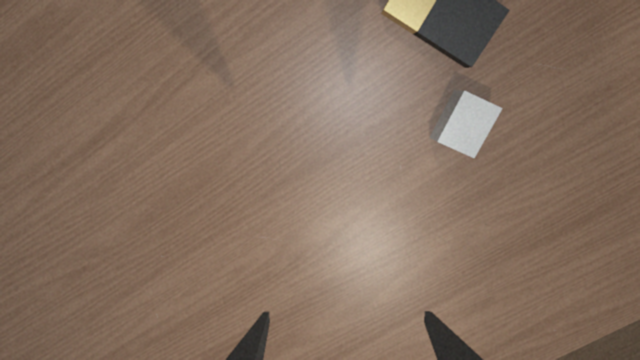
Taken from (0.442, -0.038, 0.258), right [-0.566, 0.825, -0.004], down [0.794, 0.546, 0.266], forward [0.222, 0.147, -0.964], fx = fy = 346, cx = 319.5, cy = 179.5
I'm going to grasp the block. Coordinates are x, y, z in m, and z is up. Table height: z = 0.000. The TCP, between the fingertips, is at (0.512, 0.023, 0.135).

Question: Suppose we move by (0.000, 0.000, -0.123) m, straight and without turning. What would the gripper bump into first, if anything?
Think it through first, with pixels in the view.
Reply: Path of the gripper's tip: (346, 316) to (335, 211)
Height above the table: 0.135 m to 0.012 m
Nothing is in the way.
Answer: Nothing
